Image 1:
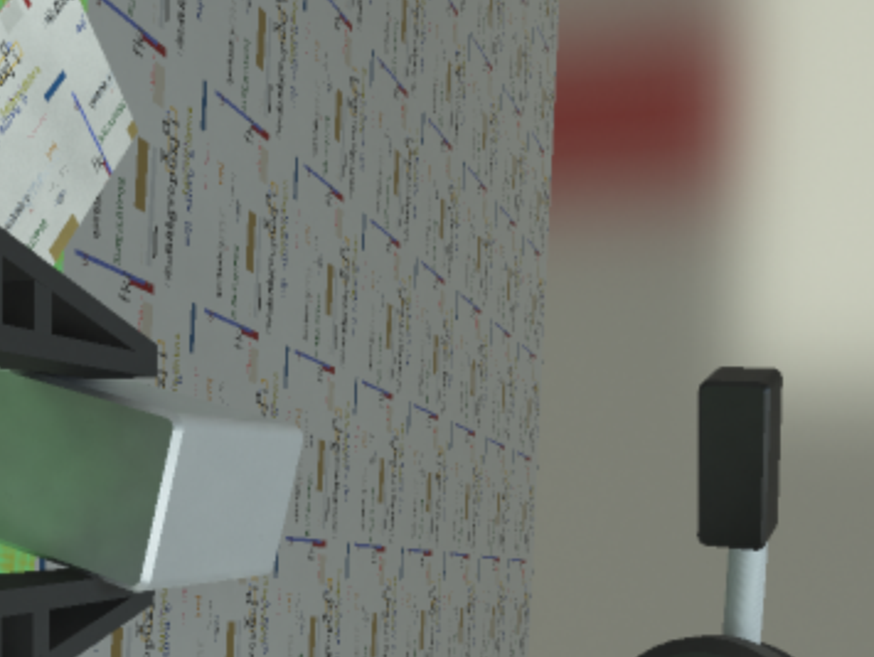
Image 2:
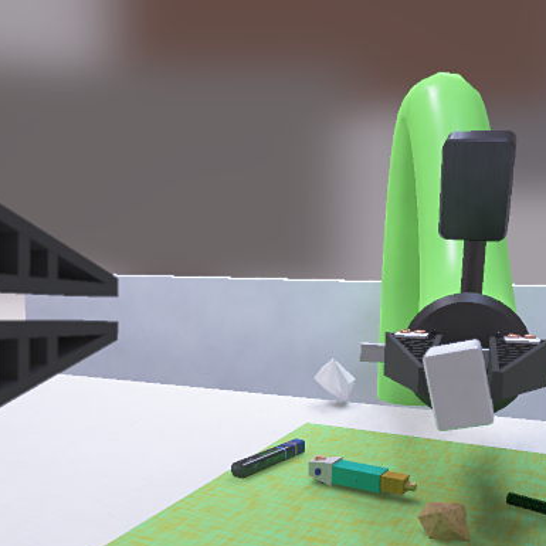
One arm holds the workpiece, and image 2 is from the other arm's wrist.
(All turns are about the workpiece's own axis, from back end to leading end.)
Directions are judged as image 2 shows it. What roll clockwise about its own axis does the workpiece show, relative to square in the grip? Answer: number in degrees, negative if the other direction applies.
-14
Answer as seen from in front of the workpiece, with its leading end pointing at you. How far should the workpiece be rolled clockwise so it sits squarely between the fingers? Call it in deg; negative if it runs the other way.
+14
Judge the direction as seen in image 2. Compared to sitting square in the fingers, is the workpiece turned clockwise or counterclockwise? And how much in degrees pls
Counterclockwise, 14°
